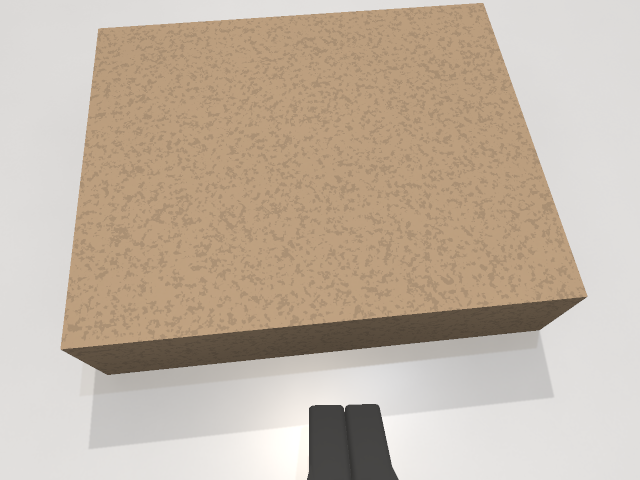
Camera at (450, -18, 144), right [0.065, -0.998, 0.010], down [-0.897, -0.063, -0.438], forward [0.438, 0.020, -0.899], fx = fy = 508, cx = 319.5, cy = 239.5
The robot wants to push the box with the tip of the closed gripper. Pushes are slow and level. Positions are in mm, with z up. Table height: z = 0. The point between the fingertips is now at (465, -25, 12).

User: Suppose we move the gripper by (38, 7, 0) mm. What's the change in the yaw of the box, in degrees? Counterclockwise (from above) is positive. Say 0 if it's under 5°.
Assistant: 0

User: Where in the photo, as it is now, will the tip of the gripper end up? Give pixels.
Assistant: (324, 276)

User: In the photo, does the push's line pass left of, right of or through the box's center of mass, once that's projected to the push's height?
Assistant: Through it

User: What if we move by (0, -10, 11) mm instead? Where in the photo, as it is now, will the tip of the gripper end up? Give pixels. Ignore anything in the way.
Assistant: (391, 417)

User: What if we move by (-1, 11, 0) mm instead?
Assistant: (297, 420)
